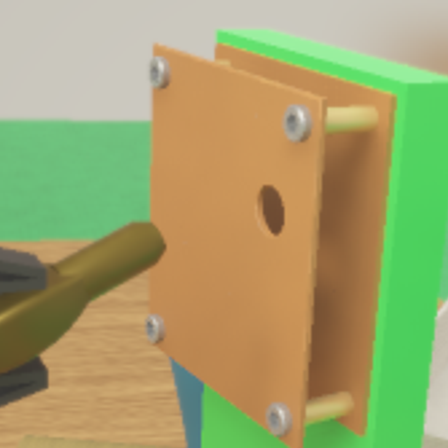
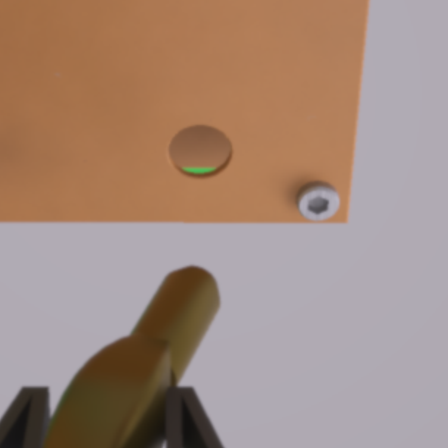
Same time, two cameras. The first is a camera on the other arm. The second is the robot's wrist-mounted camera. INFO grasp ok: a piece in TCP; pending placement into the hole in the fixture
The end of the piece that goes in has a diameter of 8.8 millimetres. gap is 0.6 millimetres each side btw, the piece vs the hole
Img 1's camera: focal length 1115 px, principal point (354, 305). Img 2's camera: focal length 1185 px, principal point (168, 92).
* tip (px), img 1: (156, 236)
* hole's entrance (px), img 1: (269, 211)
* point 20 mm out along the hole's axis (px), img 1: (178, 222)
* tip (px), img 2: (197, 282)
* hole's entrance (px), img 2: (199, 152)
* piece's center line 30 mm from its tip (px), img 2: (109, 435)
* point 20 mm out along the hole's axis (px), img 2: (202, 230)
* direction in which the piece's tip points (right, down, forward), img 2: [0.38, -0.49, 0.79]
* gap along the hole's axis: 26.6 mm
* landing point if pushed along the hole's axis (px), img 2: (194, 173)
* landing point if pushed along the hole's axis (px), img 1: (281, 220)

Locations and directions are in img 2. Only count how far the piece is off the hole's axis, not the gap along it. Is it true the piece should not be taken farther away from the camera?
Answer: Yes

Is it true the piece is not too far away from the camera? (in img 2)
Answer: No

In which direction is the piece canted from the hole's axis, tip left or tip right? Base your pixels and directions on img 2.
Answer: right

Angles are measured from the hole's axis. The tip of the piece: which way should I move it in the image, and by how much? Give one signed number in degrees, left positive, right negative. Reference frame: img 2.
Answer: 22°

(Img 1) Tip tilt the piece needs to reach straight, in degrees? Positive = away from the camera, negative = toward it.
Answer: +7°
